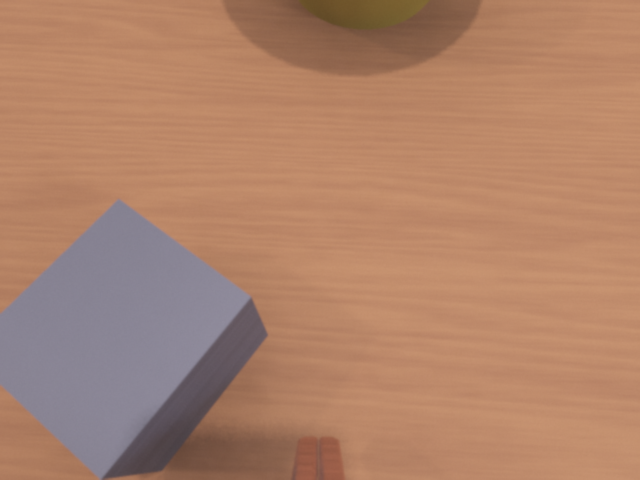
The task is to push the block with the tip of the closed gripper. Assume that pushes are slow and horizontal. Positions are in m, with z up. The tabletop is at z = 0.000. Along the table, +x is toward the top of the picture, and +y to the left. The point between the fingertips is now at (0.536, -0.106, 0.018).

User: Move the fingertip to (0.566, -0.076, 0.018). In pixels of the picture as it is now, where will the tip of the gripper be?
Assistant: (192, 305)

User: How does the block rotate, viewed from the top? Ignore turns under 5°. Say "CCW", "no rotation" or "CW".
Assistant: CCW

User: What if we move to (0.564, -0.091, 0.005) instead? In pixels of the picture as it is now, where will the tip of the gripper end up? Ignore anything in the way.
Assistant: (259, 325)
